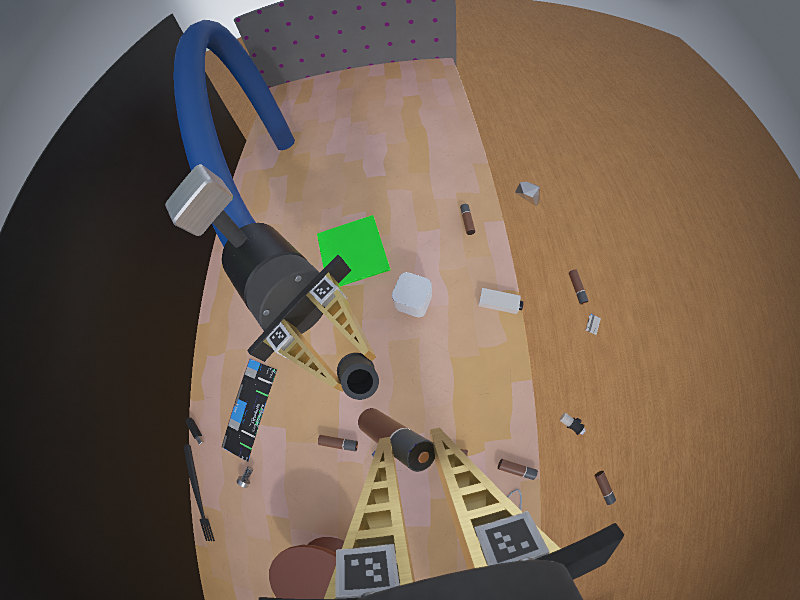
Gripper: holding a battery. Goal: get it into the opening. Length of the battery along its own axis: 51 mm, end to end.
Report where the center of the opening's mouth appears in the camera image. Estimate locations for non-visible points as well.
x=360, y=381

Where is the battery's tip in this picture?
x=370, y=420

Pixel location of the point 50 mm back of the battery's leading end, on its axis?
x=422, y=456

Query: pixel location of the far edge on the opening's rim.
x=364, y=393

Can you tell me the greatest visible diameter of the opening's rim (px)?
26 px

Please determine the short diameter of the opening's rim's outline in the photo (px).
25 px

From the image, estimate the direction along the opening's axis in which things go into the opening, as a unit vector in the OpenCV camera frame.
[-0.23, -0.02, 0.97]

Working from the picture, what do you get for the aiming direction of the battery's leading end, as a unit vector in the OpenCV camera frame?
[-0.49, 0.02, 0.87]

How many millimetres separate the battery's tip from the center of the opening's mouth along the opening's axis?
21.7 mm

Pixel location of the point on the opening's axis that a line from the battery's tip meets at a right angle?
x=364, y=392

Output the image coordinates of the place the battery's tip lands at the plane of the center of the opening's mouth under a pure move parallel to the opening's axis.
x=365, y=407

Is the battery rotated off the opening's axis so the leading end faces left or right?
left

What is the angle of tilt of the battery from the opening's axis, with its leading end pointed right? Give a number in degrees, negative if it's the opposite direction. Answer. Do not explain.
-16

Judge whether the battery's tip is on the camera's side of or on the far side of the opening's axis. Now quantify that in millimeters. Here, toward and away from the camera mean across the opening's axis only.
far side, 15.8 mm

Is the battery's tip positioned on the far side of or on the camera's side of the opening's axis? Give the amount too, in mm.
far side, 15.8 mm

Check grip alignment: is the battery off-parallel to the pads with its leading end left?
yes
